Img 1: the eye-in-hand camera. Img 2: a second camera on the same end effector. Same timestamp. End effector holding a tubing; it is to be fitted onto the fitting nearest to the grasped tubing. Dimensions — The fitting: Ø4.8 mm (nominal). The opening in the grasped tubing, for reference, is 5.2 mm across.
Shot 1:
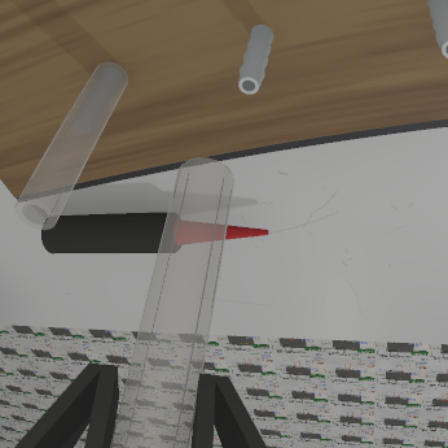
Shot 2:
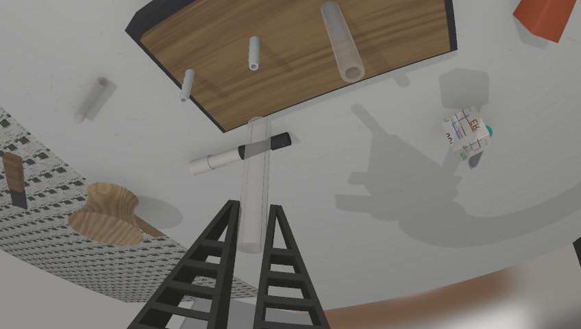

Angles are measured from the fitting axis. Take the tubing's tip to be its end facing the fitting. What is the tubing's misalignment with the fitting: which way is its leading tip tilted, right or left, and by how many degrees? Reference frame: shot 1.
Left, 4 degrees

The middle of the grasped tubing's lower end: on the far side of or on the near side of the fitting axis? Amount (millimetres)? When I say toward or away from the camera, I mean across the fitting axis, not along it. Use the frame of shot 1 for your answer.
3 mm to the near side

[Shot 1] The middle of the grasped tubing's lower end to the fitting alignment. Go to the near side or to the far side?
Far side
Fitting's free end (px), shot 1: x=248, y=85
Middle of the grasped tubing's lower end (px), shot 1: x=205, y=177
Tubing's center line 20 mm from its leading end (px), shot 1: x=183, y=289
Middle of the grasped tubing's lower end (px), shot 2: x=259, y=124
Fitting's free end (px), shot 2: x=253, y=66
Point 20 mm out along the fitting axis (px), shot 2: x=253, y=99
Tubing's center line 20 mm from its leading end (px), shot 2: x=256, y=169
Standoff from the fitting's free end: 30 mm
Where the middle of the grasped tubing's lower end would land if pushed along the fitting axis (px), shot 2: x=259, y=72
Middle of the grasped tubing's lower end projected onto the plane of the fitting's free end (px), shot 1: x=238, y=69

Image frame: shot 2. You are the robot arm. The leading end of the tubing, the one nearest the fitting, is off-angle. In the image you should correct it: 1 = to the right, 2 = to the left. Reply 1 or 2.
2
